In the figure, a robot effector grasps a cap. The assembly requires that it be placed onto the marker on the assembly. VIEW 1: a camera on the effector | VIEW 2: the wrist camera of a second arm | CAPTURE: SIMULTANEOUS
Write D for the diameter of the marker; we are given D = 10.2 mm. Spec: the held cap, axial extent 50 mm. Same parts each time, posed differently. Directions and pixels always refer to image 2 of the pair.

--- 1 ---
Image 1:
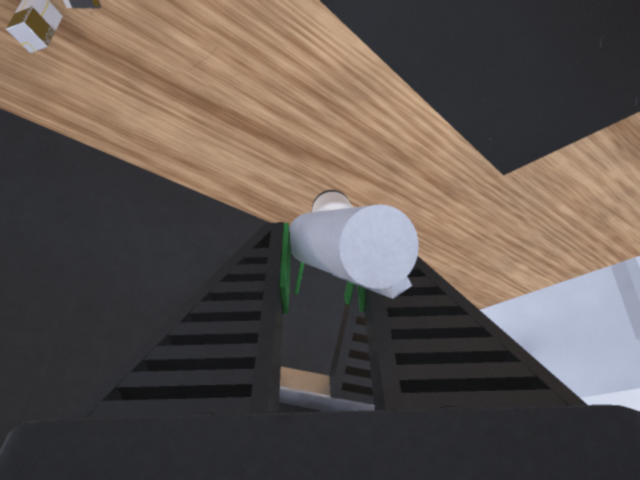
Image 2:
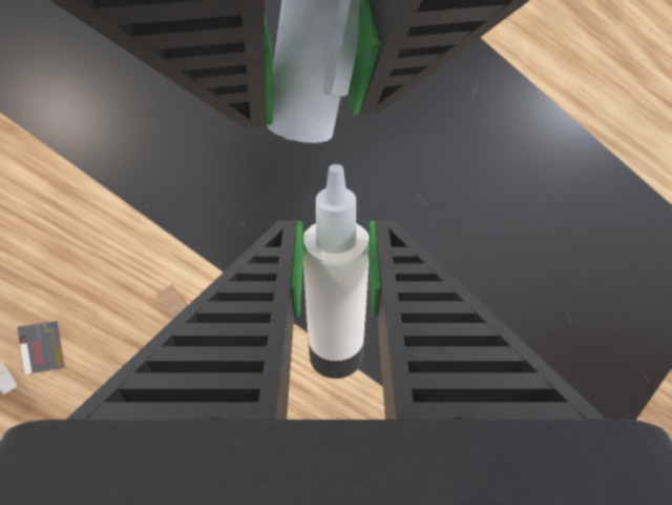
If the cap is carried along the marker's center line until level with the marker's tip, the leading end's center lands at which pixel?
[301, 167]

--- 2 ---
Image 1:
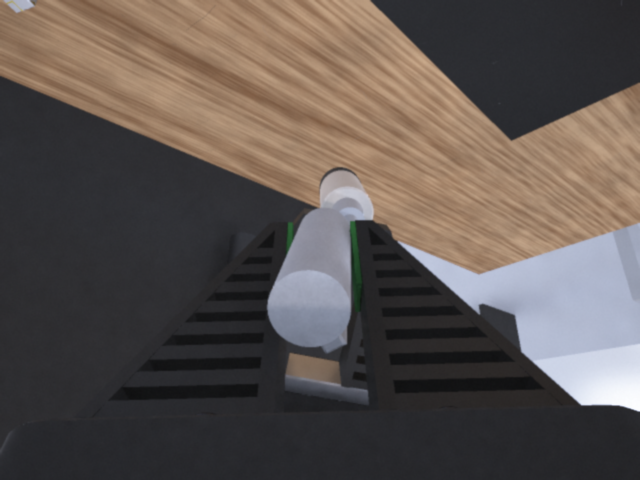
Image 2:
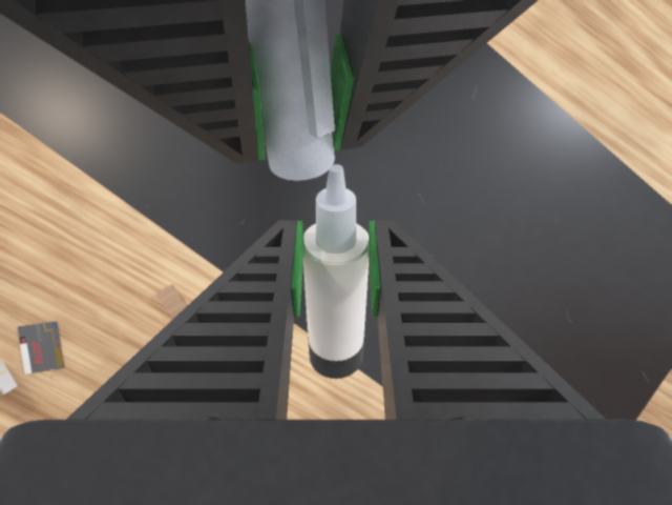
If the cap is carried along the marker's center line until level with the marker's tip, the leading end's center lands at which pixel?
[302, 172]

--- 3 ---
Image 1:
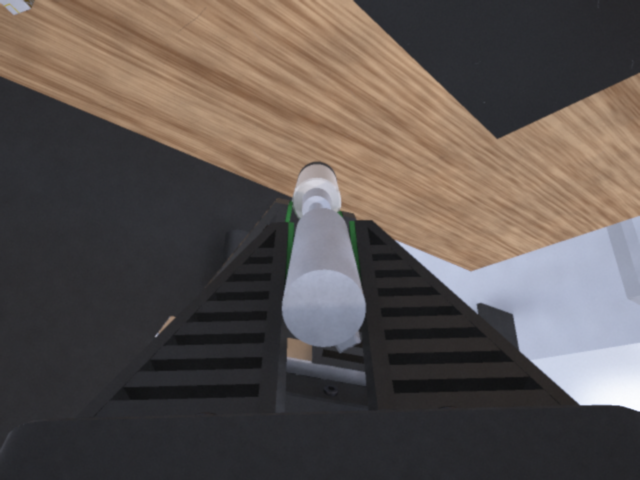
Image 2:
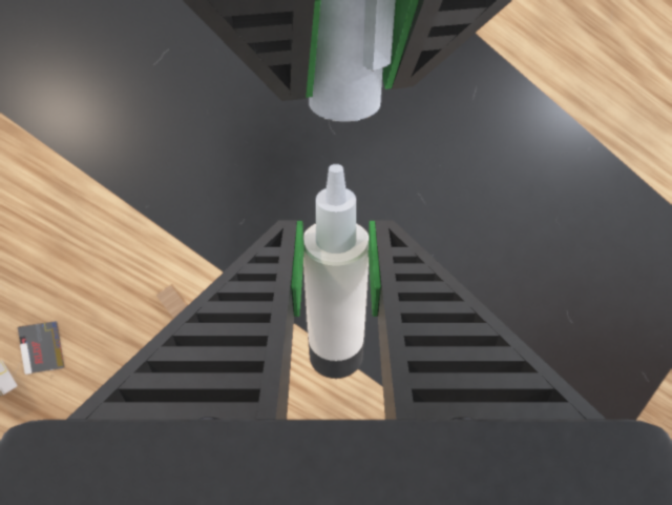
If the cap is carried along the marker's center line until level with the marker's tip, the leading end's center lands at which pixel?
[343, 170]

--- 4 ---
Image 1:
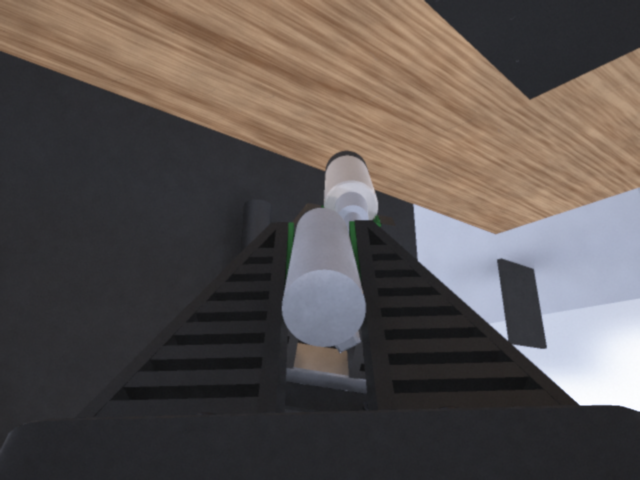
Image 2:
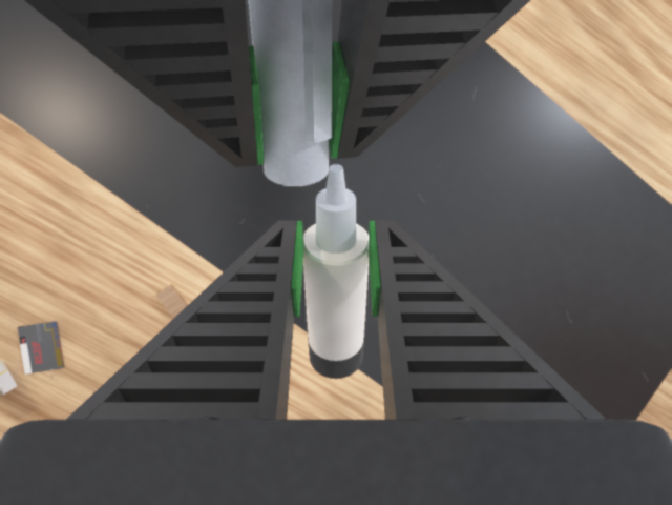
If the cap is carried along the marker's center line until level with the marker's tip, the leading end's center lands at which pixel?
[296, 173]
